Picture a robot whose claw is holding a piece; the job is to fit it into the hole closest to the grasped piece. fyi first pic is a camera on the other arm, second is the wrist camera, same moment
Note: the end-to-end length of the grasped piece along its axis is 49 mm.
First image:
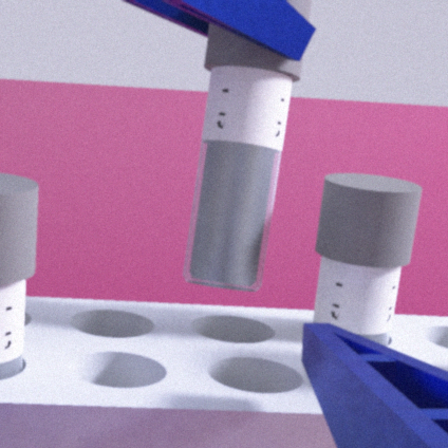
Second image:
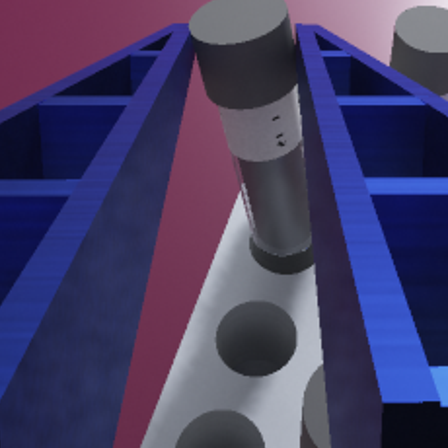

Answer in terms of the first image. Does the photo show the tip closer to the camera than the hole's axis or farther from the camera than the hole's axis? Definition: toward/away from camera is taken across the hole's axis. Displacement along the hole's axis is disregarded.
closer
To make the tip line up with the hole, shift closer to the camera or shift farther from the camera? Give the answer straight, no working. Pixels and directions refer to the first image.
farther
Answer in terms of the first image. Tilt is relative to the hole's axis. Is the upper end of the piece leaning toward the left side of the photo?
No
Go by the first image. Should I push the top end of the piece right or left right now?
Left
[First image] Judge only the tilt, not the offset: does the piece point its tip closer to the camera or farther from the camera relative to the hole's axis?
closer
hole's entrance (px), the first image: (232,328)
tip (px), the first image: (221,286)
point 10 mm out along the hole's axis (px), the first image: (238,274)
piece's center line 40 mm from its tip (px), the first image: (254,51)
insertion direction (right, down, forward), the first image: [-0.08, 0.95, 0.31]
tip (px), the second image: (287,231)
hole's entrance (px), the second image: (286,242)
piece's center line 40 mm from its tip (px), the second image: (248,62)
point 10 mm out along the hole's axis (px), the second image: (287,211)
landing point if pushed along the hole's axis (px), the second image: (286,256)
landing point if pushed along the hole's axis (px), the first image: (216,329)
